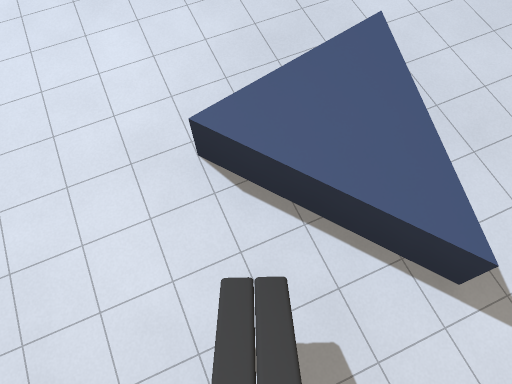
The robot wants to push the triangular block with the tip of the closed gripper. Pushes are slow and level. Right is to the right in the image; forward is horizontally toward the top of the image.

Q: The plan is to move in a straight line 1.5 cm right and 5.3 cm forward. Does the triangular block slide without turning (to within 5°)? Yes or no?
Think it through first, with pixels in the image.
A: The push goes from (254, 301) to (303, 126).
In the image, it goes mostly up.
The center of mass is at (342, 137). Projected to the push's height, it's at (344, 131).
The push's line passes left of the center of mass.
Pushing up, left of the center of mass, turns it clockwise.
Answer: No
